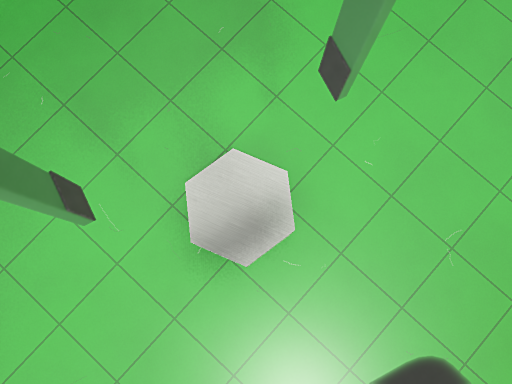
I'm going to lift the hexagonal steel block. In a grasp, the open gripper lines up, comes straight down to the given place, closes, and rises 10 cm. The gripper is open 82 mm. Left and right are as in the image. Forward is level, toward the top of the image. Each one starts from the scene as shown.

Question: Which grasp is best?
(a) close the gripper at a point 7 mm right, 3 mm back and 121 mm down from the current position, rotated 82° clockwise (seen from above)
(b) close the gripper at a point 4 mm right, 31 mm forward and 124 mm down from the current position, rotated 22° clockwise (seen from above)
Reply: (a)

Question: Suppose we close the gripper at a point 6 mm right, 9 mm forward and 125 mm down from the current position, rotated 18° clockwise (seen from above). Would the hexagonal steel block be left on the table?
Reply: No

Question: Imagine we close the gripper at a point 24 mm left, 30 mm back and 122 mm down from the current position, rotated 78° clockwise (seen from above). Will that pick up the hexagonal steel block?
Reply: No

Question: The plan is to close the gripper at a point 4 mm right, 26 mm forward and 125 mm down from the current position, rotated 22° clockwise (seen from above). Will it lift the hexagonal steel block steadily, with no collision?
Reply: No.

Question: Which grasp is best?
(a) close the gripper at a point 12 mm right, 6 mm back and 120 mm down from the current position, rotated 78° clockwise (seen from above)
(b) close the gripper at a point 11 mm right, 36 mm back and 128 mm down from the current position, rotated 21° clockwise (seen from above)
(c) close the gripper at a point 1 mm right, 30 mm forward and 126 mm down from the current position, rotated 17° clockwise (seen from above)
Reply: (a)

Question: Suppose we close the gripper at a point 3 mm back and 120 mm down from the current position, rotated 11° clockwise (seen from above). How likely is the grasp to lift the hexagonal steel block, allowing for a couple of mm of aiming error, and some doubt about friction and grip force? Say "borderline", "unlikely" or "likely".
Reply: likely

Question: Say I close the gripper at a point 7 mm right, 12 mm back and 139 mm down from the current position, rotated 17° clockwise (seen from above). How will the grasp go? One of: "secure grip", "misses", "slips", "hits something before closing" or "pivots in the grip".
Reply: hits something before closing

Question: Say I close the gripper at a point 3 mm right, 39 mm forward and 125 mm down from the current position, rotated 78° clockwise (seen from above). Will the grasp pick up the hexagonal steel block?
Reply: No.

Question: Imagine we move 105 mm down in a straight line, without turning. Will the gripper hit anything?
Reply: No

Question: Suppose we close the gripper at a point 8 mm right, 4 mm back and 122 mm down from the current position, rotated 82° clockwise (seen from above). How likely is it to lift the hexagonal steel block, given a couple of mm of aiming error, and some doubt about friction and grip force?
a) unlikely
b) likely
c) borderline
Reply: b
